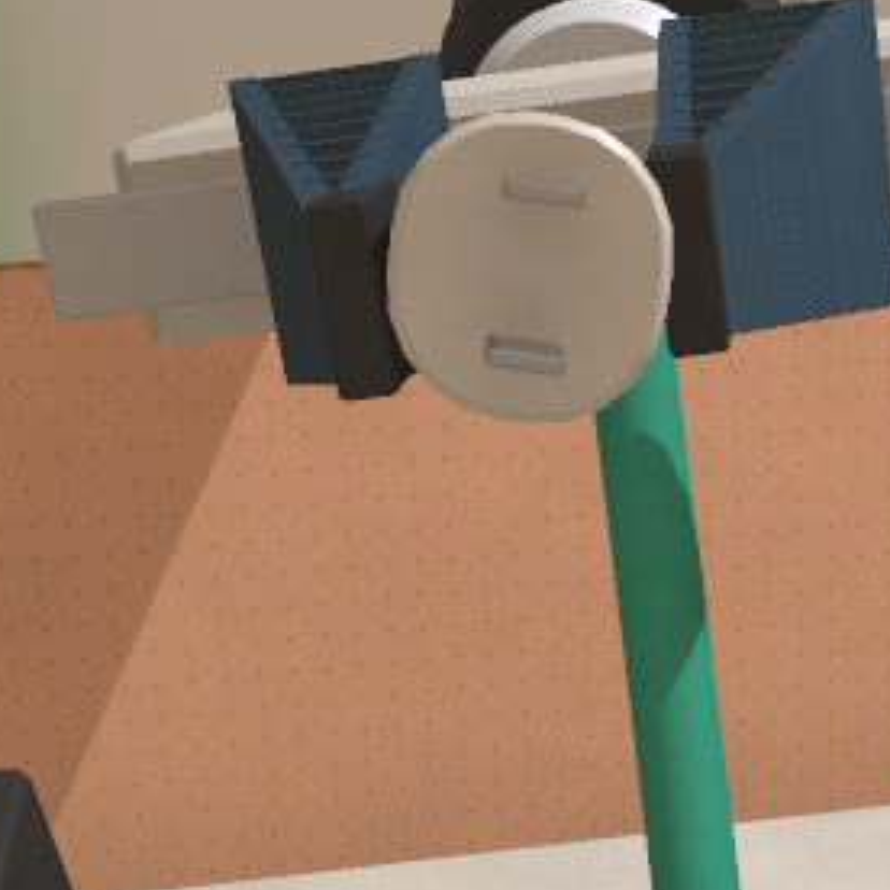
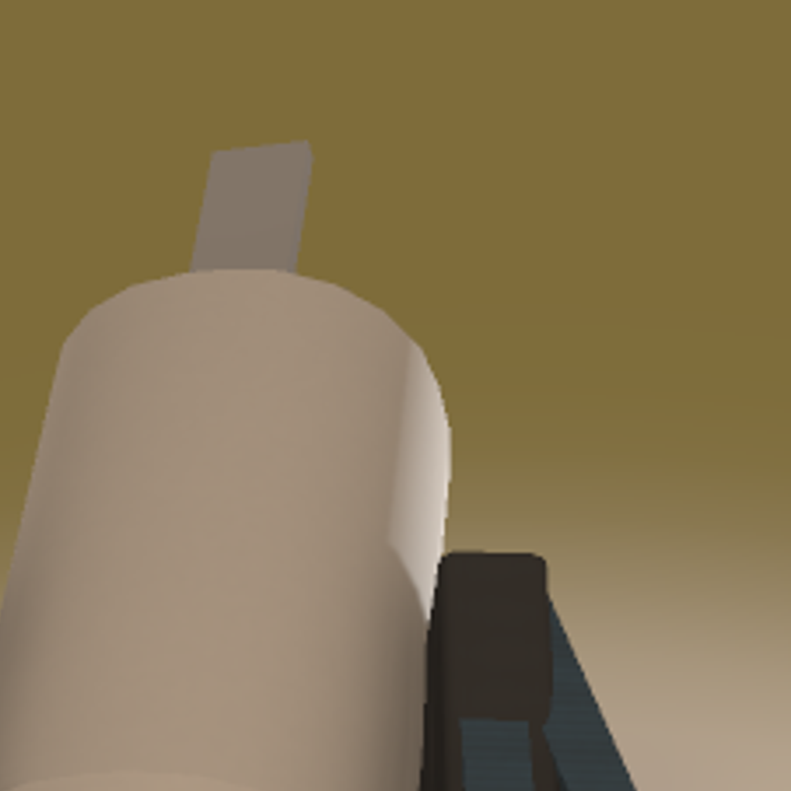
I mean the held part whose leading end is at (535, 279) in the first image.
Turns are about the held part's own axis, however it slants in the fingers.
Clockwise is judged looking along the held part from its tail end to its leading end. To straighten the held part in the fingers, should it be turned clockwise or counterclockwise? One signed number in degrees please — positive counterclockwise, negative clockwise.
-15
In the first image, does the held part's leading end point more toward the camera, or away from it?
toward
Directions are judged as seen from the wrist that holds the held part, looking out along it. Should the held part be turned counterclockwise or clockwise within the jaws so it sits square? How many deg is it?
15 deg clockwise
